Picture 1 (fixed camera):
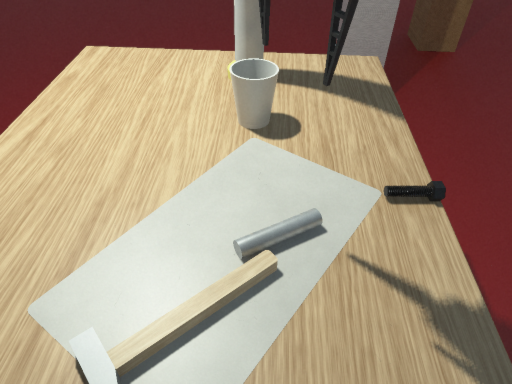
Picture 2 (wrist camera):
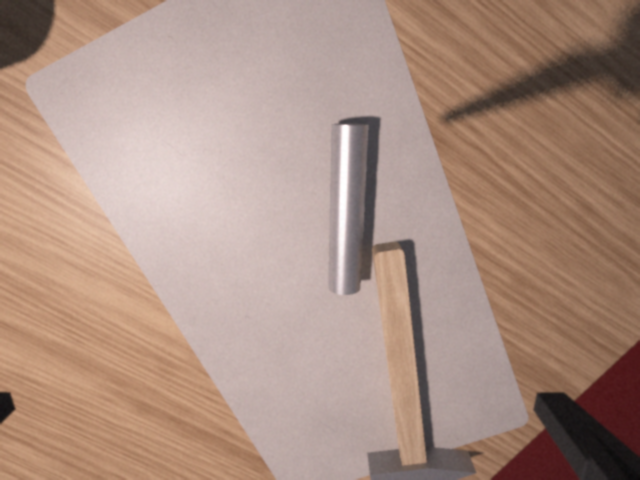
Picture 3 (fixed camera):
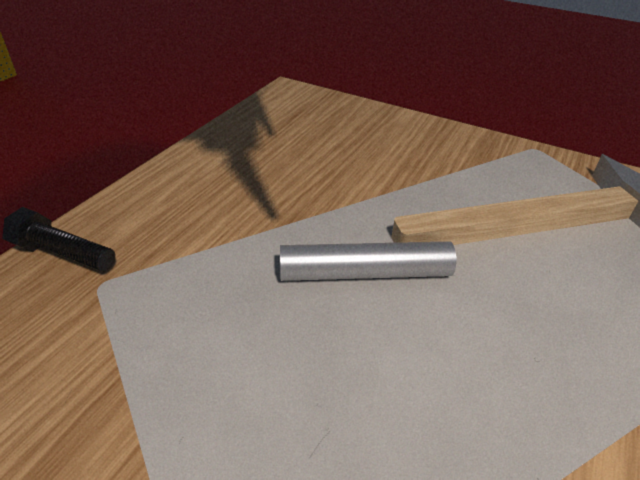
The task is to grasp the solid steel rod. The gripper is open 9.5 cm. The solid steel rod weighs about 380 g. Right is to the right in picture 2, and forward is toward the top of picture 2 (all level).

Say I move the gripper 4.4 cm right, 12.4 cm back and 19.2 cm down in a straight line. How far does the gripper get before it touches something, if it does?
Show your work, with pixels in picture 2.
Path of the gripper's tip: (271, 400) to (370, 351)
Height above the table: 21.3 cm to 2.1 cm
Nothing is in the way.
Answer: All the way
